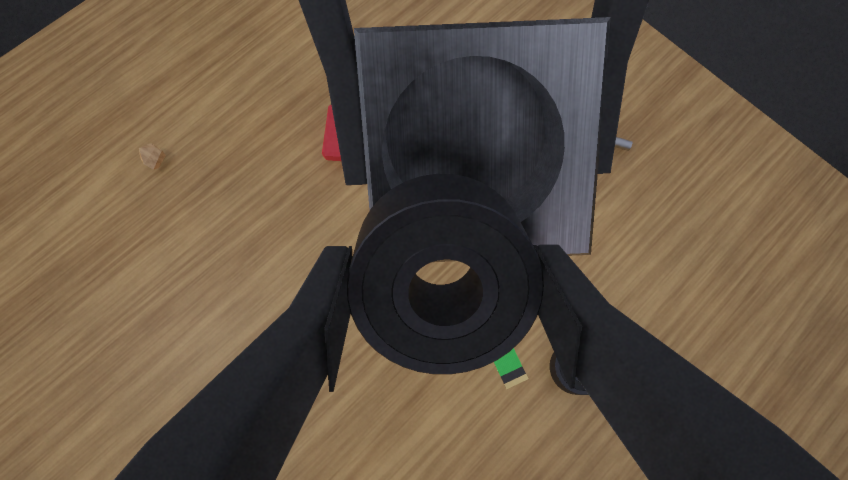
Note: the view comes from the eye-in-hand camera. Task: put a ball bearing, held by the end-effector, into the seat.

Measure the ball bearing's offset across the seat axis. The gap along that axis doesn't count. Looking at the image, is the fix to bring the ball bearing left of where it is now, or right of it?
The fix is to bring it right.
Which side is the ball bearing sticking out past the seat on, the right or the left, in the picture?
left
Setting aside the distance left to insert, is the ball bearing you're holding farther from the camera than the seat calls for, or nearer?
Farther
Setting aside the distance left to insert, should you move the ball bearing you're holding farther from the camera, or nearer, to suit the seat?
Nearer
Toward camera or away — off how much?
20.8 mm away from the camera.
